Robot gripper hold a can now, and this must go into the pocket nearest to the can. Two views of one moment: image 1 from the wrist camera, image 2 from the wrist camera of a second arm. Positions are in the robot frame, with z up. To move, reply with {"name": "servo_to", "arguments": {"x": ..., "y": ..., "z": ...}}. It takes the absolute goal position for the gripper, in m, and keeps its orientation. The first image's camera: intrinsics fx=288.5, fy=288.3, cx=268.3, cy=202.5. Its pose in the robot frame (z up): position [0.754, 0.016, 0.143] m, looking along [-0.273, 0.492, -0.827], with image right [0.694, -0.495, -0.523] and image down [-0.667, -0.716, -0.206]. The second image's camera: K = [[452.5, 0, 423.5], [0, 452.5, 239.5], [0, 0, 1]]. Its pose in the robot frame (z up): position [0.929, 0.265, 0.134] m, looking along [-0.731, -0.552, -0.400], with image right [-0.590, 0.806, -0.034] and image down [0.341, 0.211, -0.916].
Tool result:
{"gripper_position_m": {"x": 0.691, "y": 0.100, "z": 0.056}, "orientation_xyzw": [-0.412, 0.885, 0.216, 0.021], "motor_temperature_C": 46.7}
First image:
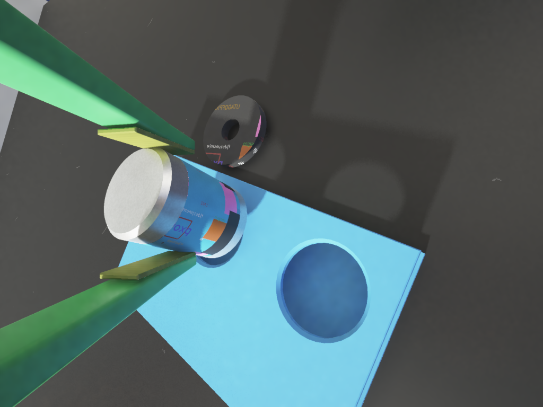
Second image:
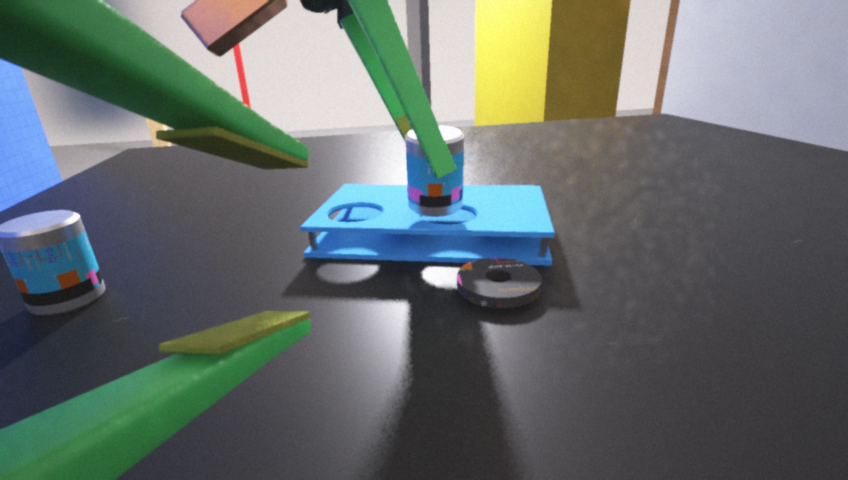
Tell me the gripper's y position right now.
0.100 m
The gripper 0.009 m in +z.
{"name": "servo_to", "arguments": {"x": 0.691, "y": 0.100, "z": 0.065}}
